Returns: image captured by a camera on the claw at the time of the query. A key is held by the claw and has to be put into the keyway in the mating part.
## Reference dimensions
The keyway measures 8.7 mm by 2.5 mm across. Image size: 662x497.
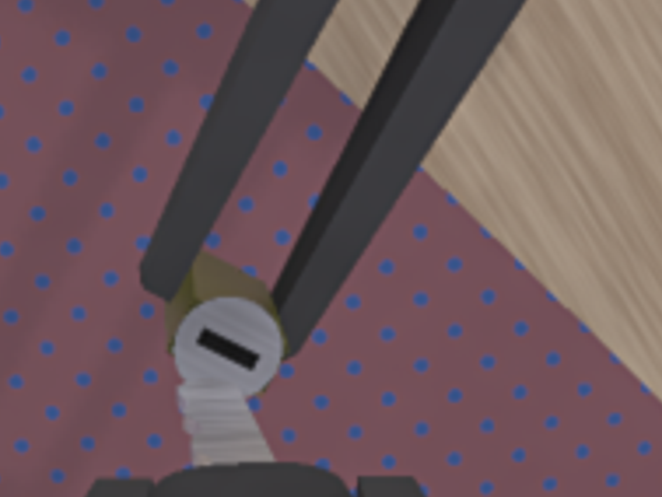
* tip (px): (201,386)
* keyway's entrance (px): (228,349)
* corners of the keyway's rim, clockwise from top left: (203,326), (261,355), (252,371), (194,343)
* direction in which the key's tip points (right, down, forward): [-0.17, -0.27, 0.95]
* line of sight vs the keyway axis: 17°
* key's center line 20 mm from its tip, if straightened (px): (208,440)
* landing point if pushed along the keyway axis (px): (199,369)
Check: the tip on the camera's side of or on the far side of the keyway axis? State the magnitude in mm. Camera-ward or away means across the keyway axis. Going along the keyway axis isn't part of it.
2.1 mm to the far side
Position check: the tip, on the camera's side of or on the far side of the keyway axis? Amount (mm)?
2.1 mm to the far side
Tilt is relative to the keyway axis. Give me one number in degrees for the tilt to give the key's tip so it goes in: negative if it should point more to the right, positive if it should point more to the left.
-5°
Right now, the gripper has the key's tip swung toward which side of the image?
Left
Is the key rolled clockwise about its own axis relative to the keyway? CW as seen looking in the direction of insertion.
no
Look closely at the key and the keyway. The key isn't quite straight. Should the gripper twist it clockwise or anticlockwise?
clockwise
